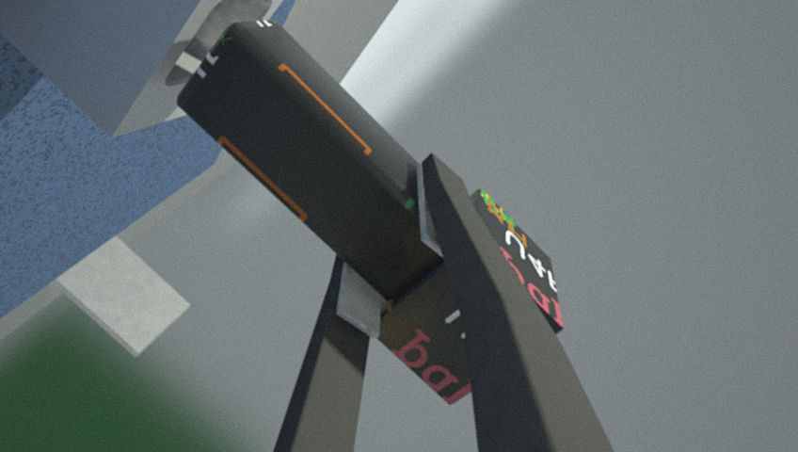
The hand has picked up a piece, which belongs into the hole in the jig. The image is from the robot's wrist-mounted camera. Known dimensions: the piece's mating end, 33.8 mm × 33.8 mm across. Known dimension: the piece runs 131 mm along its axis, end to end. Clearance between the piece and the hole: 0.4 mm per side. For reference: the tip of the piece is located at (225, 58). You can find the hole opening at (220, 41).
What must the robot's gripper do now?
Tilt the piece's tail end 2° towards the camera, pivoting on its tip. Shift the piece 2.9 mm right and 5.9 mm away from the camera. Then push it straight in.

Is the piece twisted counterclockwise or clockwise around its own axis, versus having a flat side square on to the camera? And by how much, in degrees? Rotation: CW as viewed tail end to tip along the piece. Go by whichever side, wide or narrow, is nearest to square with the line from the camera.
counterclockwise, 24°

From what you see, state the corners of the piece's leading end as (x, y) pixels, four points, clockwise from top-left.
(229, 22), (273, 19), (222, 87), (172, 102)

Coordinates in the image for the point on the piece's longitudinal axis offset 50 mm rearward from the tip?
(339, 169)

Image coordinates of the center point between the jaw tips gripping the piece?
(398, 211)

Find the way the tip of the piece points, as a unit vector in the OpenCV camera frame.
[-0.71, -0.69, -0.15]

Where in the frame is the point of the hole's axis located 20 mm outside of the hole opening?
(265, 85)

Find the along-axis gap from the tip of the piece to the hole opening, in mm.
7.0 mm

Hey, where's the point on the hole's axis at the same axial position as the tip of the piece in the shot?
(236, 56)

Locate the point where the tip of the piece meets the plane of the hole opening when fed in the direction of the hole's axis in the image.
(209, 42)
